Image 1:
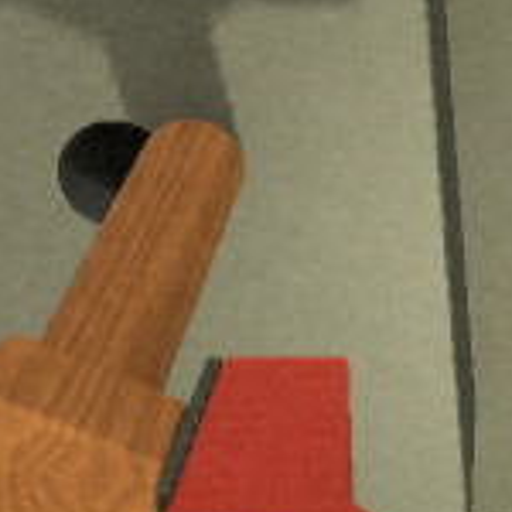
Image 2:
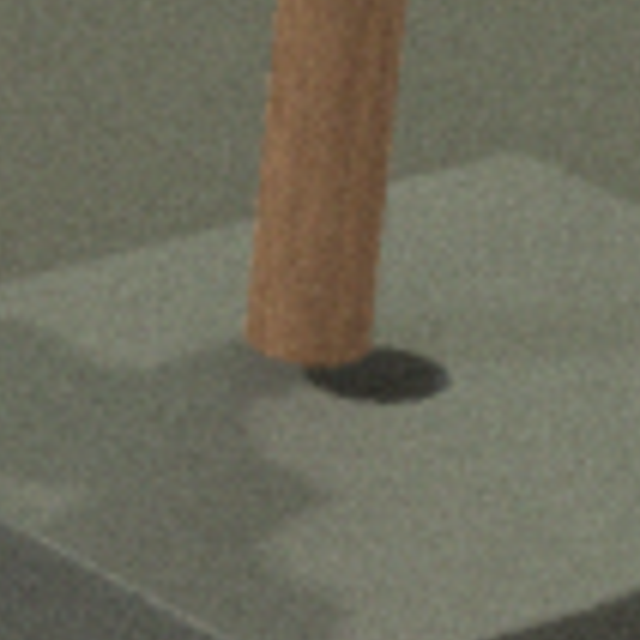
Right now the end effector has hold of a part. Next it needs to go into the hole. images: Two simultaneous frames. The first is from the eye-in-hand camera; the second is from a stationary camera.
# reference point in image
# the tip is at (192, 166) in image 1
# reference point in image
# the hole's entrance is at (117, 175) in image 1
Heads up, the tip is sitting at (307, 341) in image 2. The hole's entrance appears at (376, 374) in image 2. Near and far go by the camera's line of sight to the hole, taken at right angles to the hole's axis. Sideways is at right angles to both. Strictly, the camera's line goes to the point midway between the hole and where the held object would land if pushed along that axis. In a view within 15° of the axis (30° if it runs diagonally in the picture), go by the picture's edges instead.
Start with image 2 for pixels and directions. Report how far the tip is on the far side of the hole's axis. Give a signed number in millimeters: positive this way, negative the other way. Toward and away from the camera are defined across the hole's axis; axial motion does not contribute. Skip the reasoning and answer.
5.4
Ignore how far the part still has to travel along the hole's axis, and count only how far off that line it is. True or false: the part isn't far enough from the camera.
False
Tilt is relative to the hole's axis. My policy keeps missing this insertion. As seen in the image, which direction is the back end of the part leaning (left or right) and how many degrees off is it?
Right, 2.2 degrees
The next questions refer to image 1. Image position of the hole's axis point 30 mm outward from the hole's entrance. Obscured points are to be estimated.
(30, 316)
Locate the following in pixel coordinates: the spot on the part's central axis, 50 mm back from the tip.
(55, 466)
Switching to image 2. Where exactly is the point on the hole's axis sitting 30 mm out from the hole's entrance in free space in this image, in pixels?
(398, 34)
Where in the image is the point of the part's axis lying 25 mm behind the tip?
(336, 59)
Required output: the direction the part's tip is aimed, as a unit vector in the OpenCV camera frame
[-0.08, 0.94, 0.32]
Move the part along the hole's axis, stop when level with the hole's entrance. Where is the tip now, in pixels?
(306, 345)
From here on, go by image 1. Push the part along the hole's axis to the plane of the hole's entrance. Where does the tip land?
(193, 165)
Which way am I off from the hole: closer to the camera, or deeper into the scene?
Closer to the camera.
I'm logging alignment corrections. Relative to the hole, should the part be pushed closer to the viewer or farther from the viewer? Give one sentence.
It should be pushed farther from the viewer.
